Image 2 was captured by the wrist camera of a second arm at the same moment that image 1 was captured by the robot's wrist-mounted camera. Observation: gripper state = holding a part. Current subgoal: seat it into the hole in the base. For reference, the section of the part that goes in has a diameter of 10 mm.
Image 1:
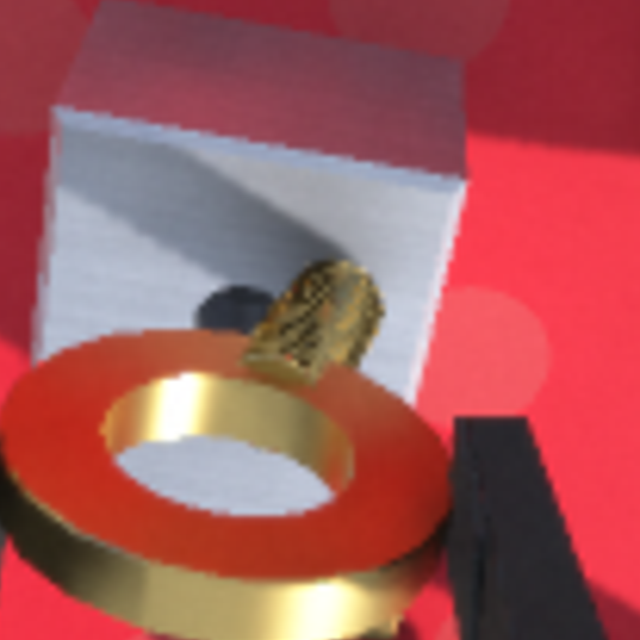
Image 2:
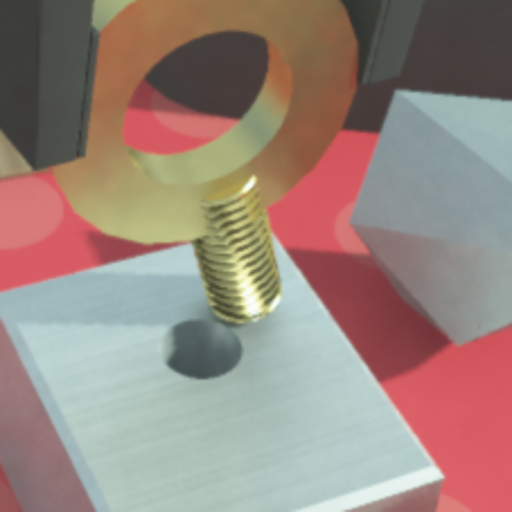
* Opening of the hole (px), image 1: [242, 332]
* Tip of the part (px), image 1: [336, 304]
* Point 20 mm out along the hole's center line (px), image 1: [224, 440]
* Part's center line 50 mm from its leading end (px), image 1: [158, 573]
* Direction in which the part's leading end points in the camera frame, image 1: [0.29, -0.51, 0.81]
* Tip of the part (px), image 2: [245, 295]
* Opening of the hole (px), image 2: [200, 348]
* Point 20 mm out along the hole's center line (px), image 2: [210, 228]
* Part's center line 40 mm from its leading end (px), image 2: [189, 57]
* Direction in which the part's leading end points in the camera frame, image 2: [0.16, 0.68, 0.72]
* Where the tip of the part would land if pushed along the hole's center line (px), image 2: [244, 302]
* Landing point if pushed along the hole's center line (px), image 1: [337, 298]
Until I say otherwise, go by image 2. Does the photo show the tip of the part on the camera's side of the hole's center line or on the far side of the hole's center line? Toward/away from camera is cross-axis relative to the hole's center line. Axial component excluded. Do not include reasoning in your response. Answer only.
Far side
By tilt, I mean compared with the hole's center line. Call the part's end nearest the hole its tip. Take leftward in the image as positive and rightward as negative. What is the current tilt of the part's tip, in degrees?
-12.6°
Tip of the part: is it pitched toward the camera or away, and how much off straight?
Away, 5.5°
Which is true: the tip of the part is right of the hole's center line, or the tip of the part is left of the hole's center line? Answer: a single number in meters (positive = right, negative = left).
0.0049
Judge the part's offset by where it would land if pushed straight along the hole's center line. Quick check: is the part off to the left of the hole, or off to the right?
It's off to the right.
